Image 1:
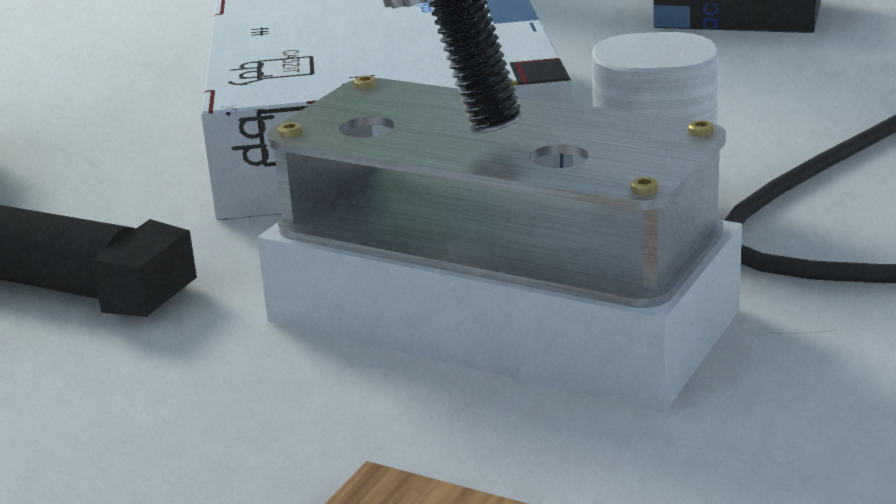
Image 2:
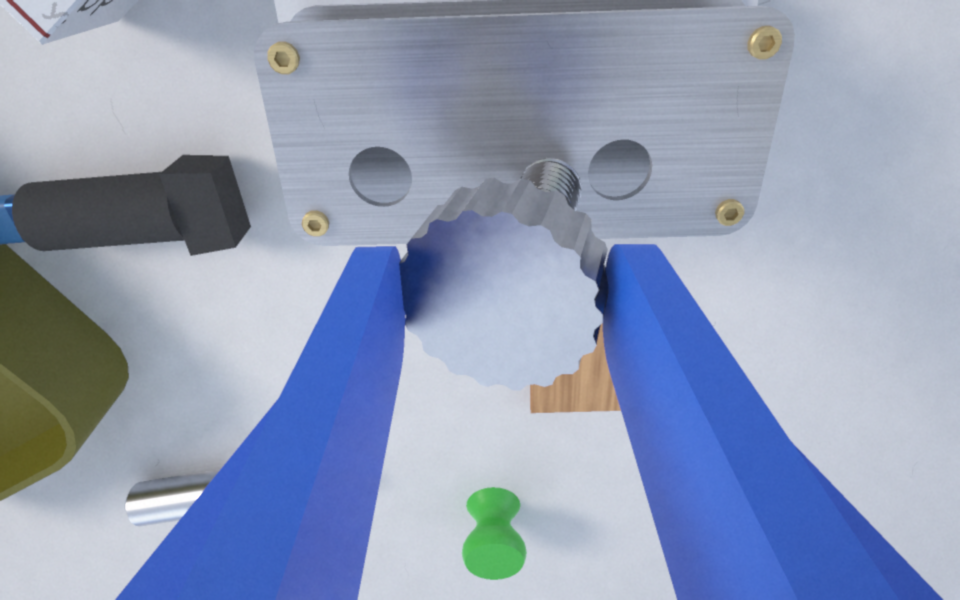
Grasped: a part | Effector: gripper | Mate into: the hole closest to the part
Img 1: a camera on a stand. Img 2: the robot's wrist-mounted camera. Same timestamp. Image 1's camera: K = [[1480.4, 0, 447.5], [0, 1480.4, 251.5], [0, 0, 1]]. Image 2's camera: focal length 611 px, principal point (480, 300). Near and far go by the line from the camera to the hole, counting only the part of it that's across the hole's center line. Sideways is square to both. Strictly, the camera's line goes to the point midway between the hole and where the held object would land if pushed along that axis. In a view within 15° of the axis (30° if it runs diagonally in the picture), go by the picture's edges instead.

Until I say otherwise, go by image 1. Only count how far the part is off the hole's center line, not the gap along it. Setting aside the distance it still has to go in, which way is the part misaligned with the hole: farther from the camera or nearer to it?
Farther

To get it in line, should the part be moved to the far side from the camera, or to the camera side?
To the camera side, 5.6 mm.

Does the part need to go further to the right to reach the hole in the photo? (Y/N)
Y

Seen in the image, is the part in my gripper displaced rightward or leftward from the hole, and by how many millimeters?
Leftward, 12.7 mm

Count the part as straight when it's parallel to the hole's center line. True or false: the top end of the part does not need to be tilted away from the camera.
True

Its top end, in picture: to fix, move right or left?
right
